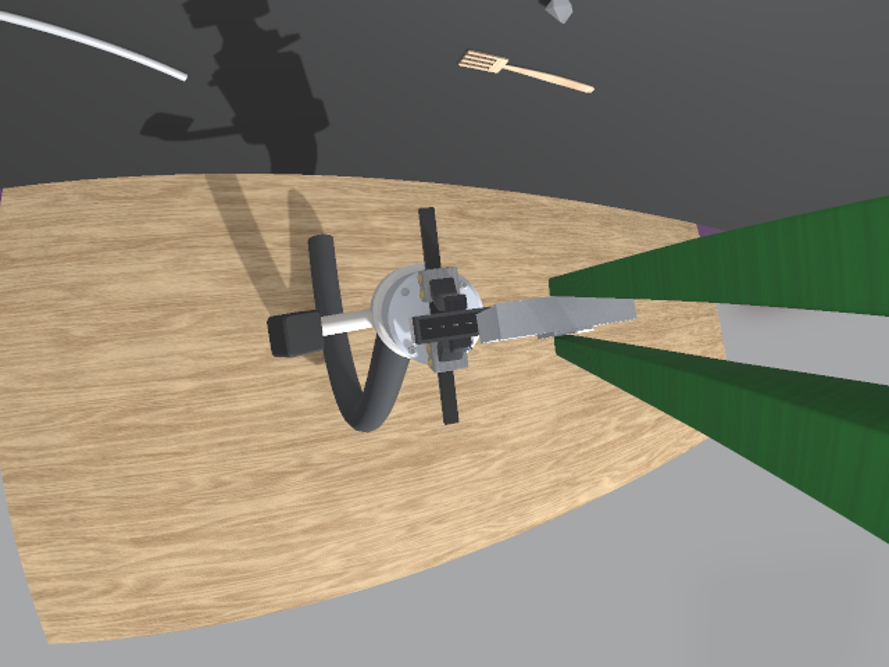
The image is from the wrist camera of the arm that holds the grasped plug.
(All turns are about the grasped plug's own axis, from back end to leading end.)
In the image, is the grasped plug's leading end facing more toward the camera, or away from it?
Away
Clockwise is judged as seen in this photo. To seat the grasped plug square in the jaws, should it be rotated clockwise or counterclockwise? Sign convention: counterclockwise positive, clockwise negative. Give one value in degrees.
0
